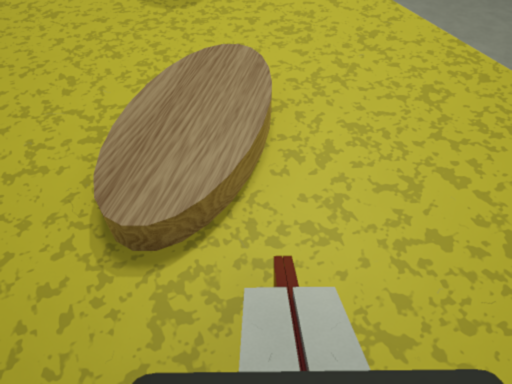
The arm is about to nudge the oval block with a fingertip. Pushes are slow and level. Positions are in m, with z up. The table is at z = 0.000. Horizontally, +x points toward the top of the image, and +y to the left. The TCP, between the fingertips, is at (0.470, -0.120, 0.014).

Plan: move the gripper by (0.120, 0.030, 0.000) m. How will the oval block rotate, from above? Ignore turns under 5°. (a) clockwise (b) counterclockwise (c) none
b

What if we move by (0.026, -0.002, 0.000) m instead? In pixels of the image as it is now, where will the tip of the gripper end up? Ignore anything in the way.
(283, 228)

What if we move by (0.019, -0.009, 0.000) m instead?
(299, 239)
